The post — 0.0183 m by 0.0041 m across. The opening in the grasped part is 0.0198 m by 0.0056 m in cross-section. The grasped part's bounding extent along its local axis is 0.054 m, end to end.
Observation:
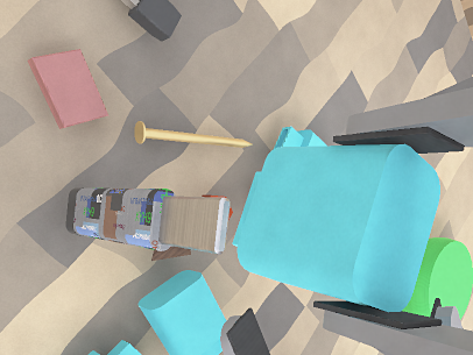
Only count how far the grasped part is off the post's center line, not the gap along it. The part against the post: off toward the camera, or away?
away
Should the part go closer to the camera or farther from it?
Closer
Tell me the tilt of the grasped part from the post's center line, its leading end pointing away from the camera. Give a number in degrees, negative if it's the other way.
0
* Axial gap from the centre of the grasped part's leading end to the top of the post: 11.0 mm
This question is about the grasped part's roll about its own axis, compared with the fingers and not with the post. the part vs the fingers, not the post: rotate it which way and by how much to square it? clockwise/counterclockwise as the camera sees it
counterclockwise, 13°
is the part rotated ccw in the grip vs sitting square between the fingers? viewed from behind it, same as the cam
no
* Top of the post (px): (224, 226)
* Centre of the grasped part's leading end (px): (255, 212)
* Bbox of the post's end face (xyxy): [218, 200, 229, 251]
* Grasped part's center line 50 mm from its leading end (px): (386, 230)
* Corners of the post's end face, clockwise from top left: (224, 200), (229, 201), (224, 251), (218, 250)
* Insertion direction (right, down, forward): [-0.72, -0.11, 0.68]
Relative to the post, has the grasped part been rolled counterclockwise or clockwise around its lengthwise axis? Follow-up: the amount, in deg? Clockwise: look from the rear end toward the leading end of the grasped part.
Clockwise, 13 degrees
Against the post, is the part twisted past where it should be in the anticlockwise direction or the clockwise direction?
clockwise
